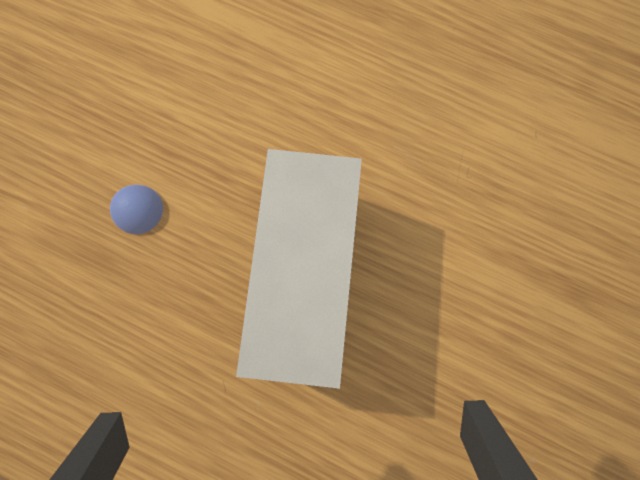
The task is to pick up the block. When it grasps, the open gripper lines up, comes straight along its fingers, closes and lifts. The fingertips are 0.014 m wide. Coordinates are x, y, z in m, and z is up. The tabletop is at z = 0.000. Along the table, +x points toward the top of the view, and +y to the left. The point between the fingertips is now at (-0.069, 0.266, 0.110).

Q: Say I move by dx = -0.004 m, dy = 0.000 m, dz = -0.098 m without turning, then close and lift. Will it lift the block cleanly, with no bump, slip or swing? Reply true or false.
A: false
